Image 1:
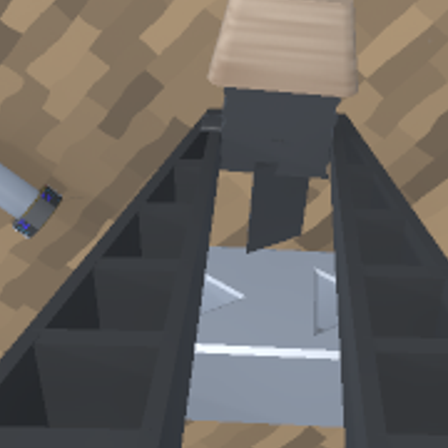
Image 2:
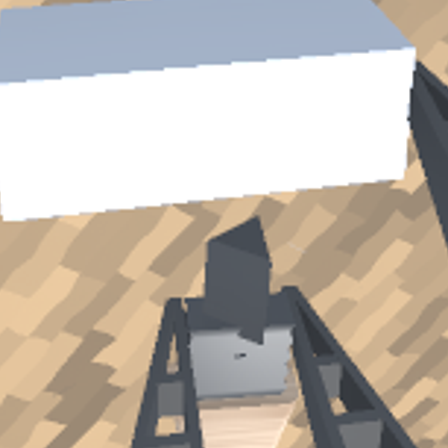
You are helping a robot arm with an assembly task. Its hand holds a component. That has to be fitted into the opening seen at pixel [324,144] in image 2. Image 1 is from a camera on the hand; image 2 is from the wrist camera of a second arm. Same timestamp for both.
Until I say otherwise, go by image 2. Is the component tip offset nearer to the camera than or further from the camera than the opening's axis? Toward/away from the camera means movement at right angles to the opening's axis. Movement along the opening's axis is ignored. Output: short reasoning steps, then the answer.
Image 2: tip at (246, 237), opening at (324, 144)
Image 1: tip at (265, 233), opening at (198, 294)
Let g be the gap along the axis, d the offset away from image 2's camera, and s the offset to the right in image 2
s ≈ -16.7 mm
In image 2 it looks 21.6 mm out along the axis: 0.84 g - 0.54 d - 0.03 s = 21.6
In image 1 it looks 12.4 mm out along the axis: 0.63 g + 0.77 d - 0.06 s = 12.4
Solving: g = 22.7 mm, d = -3.8 mm
Answer: nearer

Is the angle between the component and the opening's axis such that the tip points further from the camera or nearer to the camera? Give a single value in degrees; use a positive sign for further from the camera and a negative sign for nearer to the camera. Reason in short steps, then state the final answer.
Tip at (246, 237)
50 mm back along its center line: (231, 394)
If it were straight, that would be at (245, 403)
The difference has a component of 7.1 px further from the camera
At about 3.43 px/mm, that's 7.1 / 3.43 = 2.1 mm
Its tail end leans asin(2.1 / 50) = 2° that way, so its tip points nearer to the camera
Answer: -2

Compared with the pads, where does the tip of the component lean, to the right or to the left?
right

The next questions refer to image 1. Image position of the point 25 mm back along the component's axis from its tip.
(275, 151)

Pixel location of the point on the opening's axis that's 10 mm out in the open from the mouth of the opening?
(197, 267)

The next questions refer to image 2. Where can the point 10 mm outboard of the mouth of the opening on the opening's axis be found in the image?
(322, 183)

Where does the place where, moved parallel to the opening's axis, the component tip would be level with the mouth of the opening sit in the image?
(246, 151)

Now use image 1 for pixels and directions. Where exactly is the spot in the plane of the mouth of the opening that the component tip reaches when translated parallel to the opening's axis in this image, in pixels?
(263, 295)

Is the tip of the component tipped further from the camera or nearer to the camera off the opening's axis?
nearer

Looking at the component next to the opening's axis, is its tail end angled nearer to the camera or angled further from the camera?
further

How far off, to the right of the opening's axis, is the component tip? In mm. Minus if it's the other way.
17.1

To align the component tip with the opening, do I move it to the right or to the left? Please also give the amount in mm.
17.1 mm left
